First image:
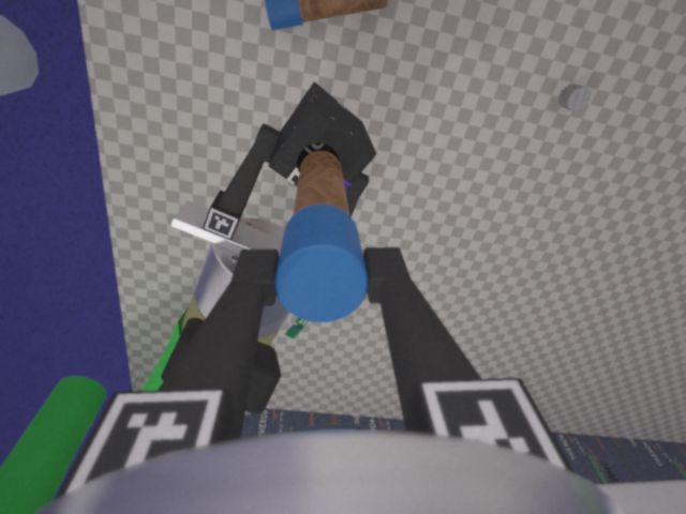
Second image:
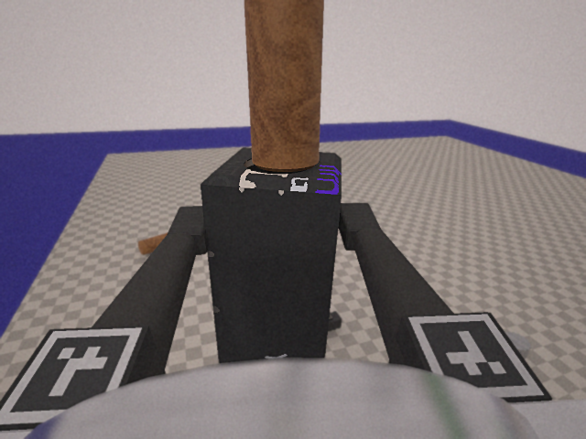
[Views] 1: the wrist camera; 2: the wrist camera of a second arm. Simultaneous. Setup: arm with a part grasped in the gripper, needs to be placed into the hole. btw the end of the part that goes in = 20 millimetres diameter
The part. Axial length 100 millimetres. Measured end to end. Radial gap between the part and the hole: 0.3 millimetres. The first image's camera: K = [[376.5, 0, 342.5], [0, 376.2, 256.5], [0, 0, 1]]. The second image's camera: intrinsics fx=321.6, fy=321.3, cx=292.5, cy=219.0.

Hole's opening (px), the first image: x=318, y=164
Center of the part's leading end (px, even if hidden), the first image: x=321, y=171
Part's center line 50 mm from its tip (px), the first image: x=321, y=210
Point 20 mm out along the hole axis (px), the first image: x=318, y=179
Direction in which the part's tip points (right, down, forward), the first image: [-0.05, -0.49, 0.87]
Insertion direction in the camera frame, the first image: [-0.06, -0.53, 0.85]
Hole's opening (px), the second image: x=277, y=163
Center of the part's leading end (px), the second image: x=285, y=164
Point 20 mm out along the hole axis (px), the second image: x=278, y=94
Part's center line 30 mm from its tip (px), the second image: x=284, y=52
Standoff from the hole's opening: 0.6 mm
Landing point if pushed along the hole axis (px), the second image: x=285, y=165
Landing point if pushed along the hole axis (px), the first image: x=321, y=170
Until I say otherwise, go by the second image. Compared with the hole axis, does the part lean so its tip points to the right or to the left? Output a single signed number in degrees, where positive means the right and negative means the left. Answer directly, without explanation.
2
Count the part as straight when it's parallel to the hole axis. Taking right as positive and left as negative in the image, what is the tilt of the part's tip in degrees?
2°
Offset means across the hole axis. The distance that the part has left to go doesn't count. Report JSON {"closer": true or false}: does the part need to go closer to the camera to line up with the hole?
{"closer": false}
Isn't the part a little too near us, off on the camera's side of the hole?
Yes
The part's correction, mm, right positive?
-2.4 mm
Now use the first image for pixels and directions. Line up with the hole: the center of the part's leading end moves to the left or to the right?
Left
